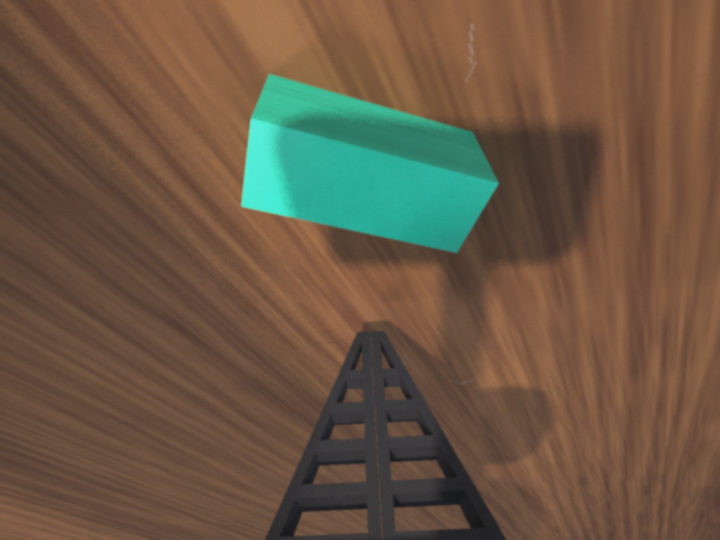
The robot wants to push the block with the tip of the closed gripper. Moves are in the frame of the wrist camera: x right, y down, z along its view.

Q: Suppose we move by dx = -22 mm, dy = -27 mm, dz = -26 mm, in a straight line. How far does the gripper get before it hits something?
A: All the way

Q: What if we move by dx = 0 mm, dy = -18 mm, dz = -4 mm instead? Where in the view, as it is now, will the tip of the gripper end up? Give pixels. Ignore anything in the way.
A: (371, 284)
